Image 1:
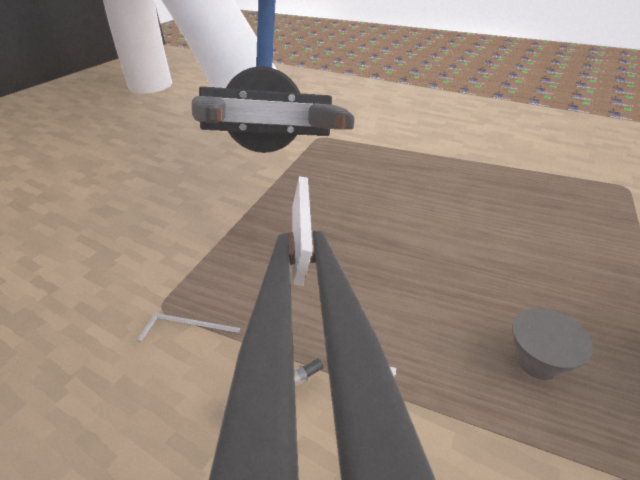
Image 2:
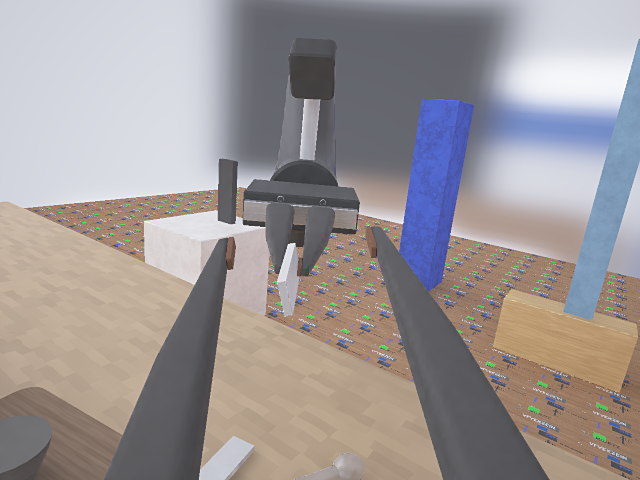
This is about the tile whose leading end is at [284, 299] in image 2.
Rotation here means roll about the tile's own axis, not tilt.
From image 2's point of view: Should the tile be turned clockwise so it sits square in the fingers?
yes
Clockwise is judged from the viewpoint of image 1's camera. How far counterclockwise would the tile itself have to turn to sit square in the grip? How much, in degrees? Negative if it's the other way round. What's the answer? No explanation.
+14.7
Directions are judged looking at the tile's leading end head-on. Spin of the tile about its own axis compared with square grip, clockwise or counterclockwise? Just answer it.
counterclockwise
